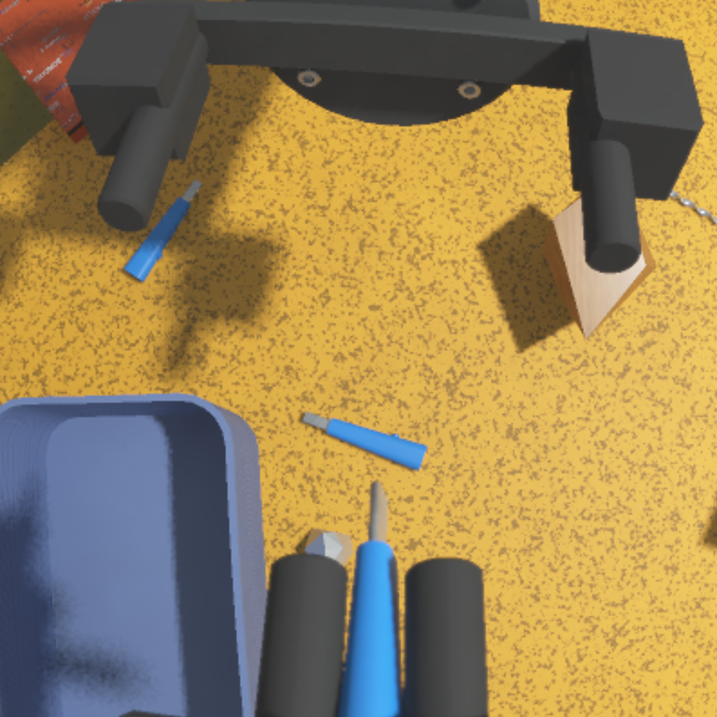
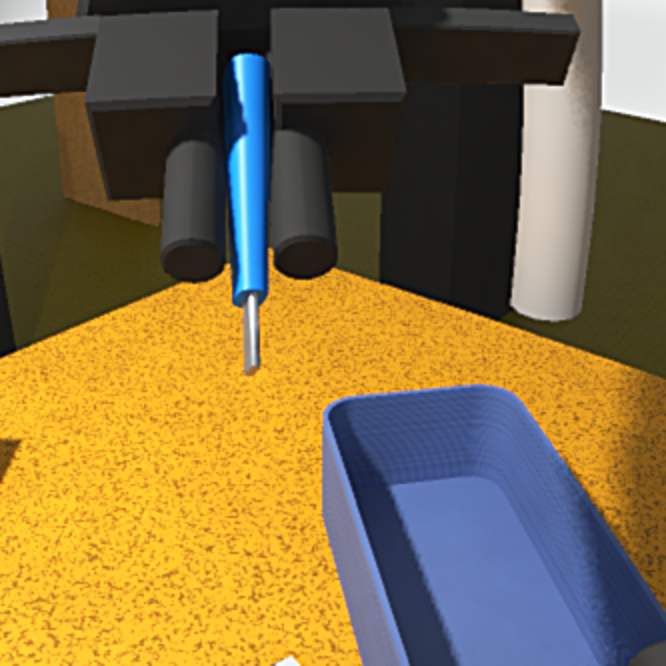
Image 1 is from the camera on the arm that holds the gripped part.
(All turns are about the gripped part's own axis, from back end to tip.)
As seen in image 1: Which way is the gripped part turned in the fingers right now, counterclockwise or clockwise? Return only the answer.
Counterclockwise
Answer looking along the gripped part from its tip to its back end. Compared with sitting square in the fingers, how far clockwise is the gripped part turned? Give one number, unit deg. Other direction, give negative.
16
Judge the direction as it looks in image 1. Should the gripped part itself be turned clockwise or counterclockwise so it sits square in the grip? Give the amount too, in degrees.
16° clockwise
